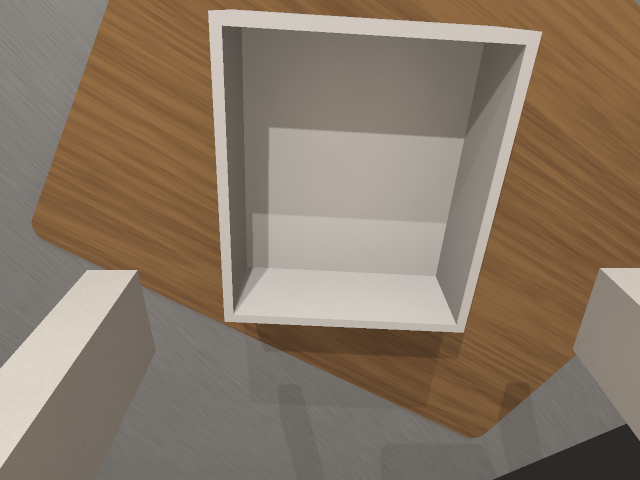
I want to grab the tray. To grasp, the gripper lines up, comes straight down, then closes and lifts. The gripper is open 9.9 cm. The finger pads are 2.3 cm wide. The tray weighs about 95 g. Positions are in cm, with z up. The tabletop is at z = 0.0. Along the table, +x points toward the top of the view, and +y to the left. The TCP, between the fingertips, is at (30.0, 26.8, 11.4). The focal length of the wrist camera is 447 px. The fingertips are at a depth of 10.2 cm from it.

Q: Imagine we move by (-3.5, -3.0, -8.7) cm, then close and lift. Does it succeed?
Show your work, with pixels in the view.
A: Open fingertips: (299, 254) and (524, 253)
Their height above the table: 2.6 cm
Way in: clear.
The fingers overlap it by 1.6 cm from their tips.
Width at the pads: 0.6 cm
Once gripped, the pads press on it head-on.
Weight: about 95 g
Center of mass: (353, 175), 5.8 cm horizontally from the middle of where it's gripped
The pads can hold that.
Answer: Yes.

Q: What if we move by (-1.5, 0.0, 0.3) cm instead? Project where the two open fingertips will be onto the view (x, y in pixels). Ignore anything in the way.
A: (157, 365) and (570, 364)

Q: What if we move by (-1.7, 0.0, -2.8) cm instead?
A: (191, 298) and (517, 297)
